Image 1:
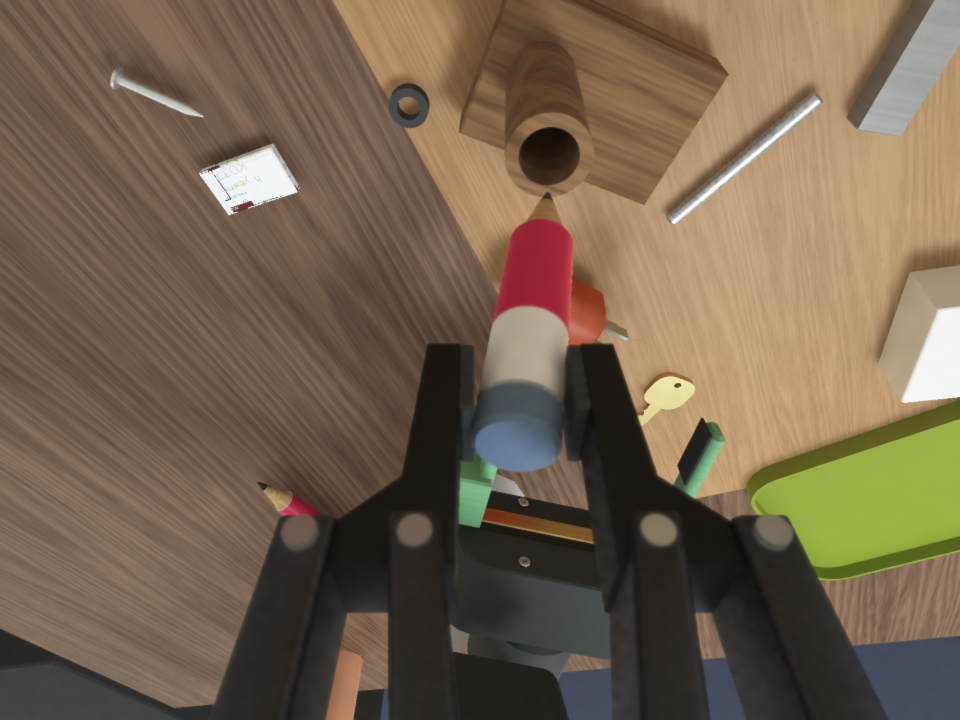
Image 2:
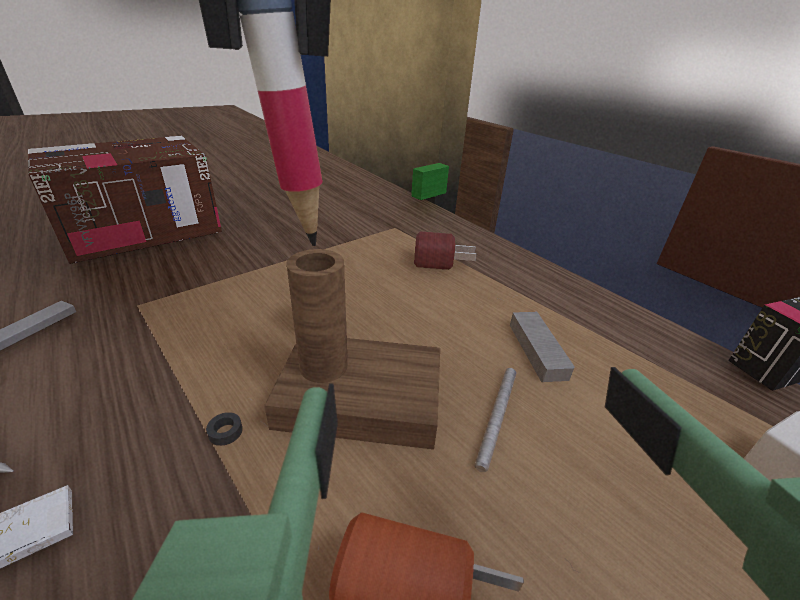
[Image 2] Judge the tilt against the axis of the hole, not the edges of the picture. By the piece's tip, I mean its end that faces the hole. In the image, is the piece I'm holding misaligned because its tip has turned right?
Yes
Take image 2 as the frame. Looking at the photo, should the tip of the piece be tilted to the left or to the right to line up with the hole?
To the left.
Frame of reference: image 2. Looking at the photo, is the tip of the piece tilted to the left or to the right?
To the right.
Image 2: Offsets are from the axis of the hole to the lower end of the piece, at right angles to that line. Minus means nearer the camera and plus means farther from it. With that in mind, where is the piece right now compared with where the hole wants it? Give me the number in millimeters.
-5.6 mm
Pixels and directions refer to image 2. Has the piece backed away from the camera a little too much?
No
